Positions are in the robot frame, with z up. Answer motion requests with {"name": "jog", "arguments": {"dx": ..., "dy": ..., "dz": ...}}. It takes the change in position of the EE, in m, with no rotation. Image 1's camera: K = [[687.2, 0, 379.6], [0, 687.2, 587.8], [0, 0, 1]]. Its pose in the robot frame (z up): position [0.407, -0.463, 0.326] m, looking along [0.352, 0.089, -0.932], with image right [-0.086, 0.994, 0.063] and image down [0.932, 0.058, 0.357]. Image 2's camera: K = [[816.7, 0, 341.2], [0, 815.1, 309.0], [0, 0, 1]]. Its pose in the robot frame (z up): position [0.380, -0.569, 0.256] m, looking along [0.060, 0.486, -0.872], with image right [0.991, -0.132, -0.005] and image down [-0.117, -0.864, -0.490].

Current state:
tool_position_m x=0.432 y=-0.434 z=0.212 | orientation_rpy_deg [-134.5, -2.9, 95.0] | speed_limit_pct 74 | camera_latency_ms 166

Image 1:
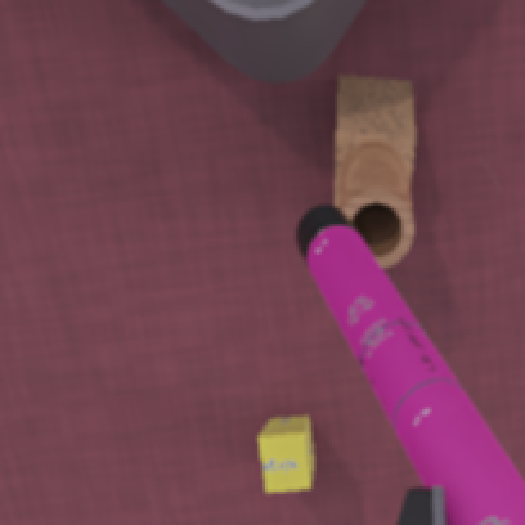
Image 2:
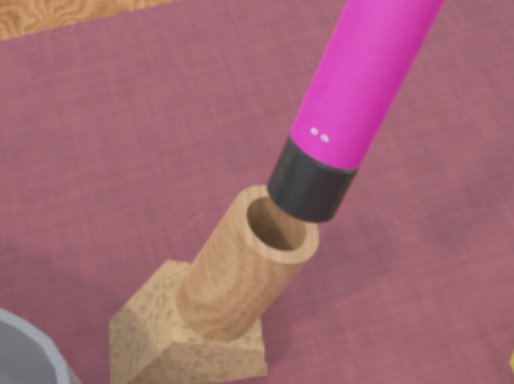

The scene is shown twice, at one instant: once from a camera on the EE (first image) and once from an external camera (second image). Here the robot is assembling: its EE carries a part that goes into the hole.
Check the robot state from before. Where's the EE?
x=0.432 y=-0.434 z=0.212
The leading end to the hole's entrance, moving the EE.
{"name": "jog", "arguments": {"dx": -0.005, "dy": 0.015, "dz": -0.028}}
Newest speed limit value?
74%
